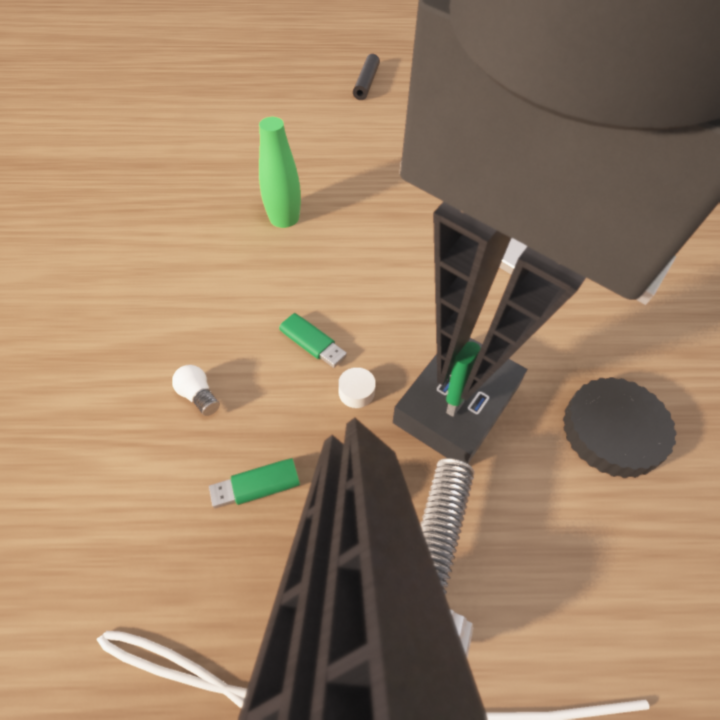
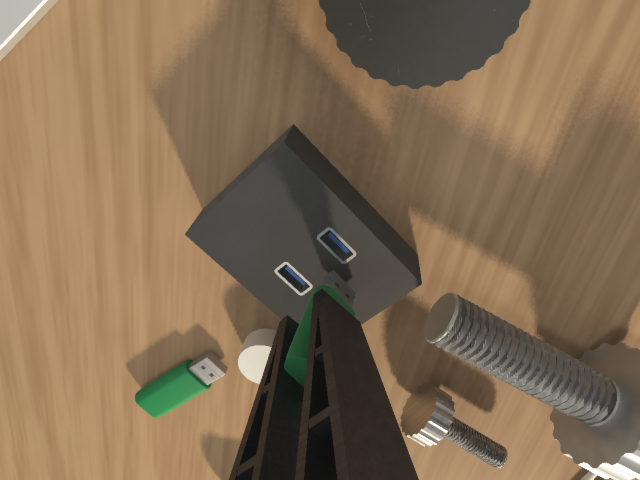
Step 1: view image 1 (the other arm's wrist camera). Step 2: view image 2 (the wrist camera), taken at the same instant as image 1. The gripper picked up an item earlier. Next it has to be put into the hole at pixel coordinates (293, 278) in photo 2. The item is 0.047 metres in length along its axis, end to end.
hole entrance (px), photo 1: [447, 384]
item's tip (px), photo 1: [455, 407]
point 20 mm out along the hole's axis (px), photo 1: [452, 365]
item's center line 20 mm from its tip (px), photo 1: [460, 386]
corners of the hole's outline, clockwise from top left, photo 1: [449, 374], [456, 379], [445, 393], [438, 389]
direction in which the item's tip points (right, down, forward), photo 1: [0.00, 0.65, 0.76]
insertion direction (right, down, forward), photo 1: [-0.01, 0.55, 0.83]
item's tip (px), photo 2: [340, 284]
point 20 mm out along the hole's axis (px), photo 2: [284, 313]
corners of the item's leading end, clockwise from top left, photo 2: [324, 275], [333, 269], [356, 293], [346, 299]
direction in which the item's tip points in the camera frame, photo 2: [0.21, -0.46, 0.86]
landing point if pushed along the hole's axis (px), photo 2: [340, 281]
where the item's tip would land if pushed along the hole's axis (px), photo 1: [454, 409]
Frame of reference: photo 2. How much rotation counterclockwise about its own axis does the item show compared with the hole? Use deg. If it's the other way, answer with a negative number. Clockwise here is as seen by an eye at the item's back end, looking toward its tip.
0
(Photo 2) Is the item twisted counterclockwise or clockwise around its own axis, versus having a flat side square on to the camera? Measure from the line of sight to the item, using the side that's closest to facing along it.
clockwise
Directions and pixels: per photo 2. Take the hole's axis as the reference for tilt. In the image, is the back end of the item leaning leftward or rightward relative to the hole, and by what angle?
Leftward, 7°
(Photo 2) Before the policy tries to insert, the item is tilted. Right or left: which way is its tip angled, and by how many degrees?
Right, 7 degrees
